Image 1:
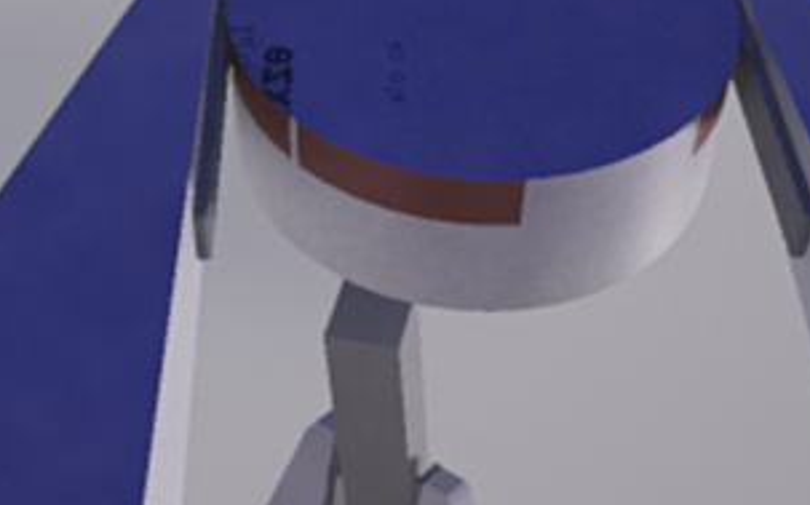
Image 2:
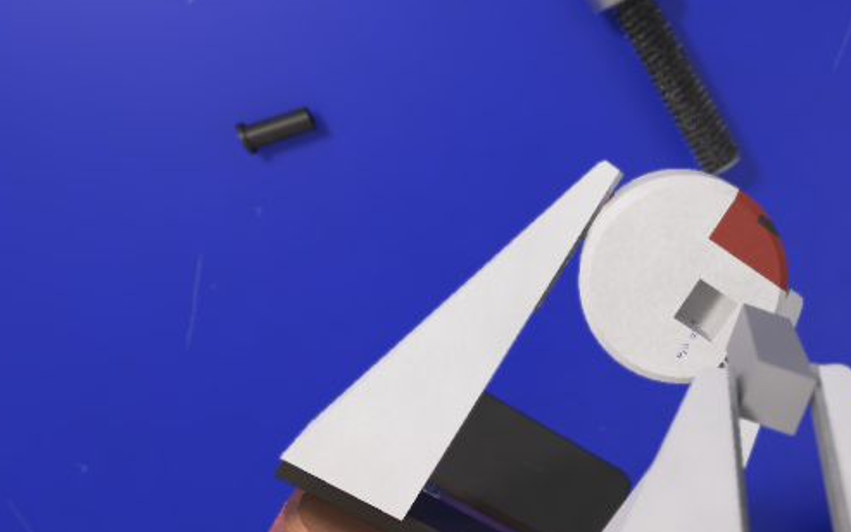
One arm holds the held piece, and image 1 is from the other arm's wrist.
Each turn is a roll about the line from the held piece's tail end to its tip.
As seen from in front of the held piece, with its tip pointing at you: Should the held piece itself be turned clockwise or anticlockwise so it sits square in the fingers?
Clockwise

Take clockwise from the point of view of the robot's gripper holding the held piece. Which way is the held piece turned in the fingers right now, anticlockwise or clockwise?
Clockwise

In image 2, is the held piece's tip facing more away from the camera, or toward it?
Away
